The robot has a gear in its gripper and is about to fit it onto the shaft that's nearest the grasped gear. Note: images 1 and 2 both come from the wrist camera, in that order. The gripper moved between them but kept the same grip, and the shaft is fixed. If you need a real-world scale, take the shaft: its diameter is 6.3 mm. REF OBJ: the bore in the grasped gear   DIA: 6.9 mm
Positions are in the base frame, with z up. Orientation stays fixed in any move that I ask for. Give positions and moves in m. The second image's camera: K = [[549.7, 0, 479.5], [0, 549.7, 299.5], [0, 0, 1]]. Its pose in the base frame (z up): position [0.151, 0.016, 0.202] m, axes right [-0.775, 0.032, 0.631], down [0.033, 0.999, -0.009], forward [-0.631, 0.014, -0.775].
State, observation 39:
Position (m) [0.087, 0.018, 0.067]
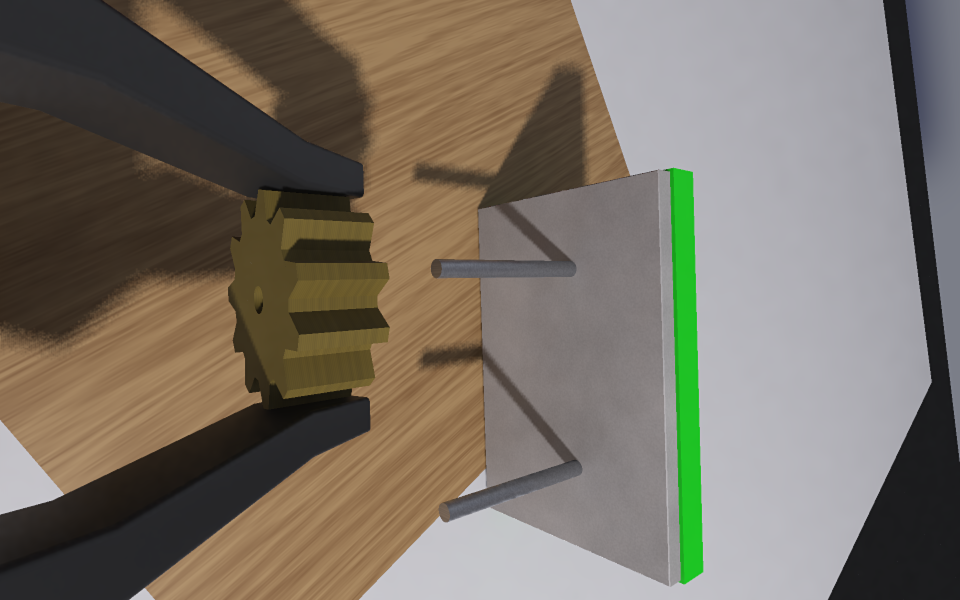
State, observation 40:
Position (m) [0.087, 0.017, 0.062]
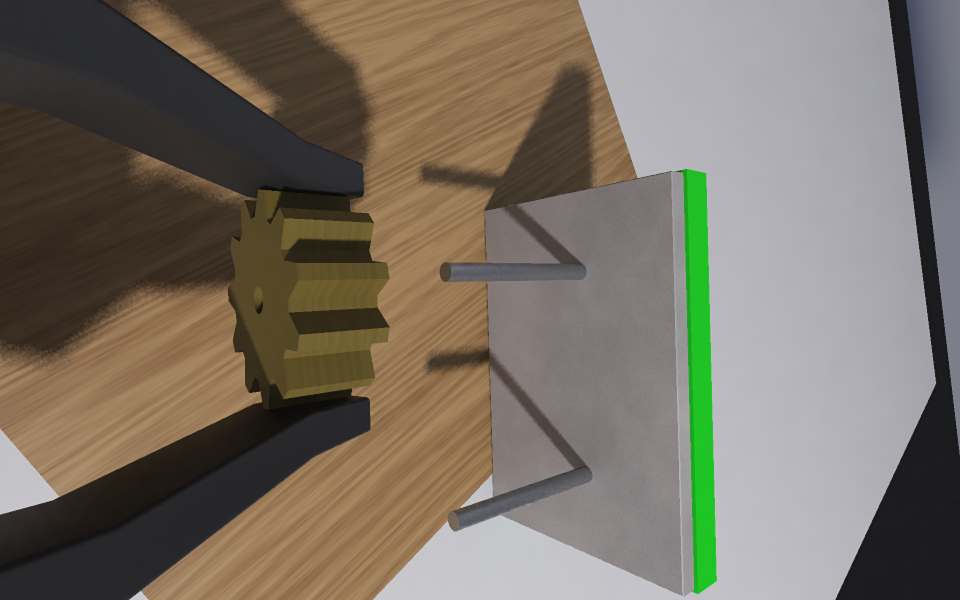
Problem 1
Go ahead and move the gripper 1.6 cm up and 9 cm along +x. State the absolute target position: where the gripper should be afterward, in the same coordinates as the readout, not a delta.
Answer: [0.177, 0.017, 0.078]
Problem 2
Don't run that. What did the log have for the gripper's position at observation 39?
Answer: [0.087, 0.018, 0.067]
